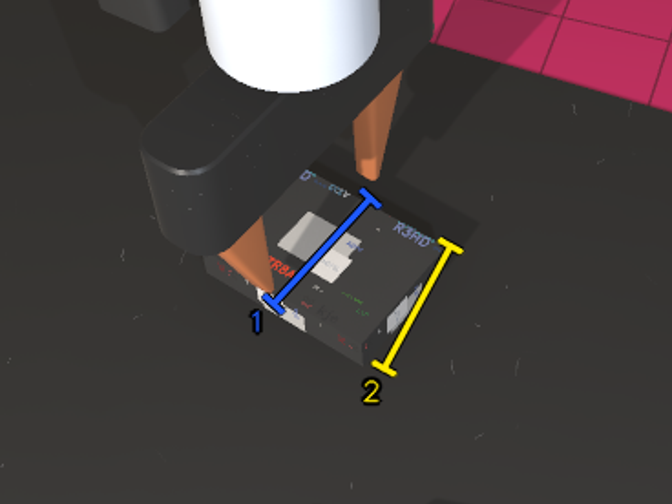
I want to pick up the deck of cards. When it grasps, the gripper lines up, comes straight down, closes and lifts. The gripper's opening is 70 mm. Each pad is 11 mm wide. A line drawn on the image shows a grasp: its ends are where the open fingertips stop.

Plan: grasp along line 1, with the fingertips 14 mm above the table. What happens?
It's held firmly, and lifts cleanly.
